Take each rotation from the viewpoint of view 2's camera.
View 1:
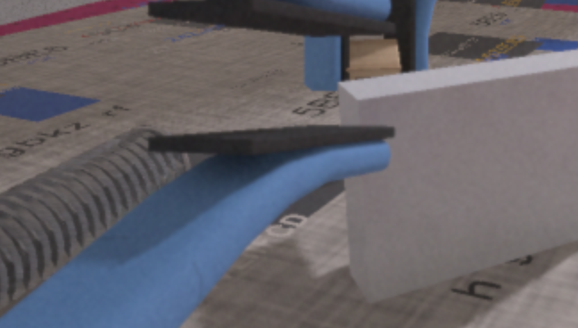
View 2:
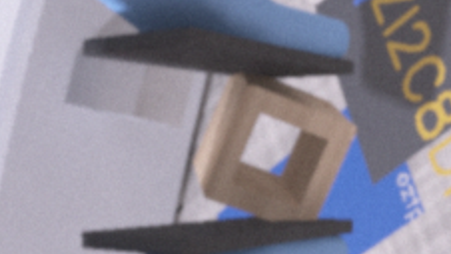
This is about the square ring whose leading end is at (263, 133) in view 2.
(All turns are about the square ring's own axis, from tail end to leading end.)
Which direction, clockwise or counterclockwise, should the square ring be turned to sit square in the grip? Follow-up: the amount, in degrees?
20° counterclockwise
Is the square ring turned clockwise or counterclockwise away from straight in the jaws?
Clockwise
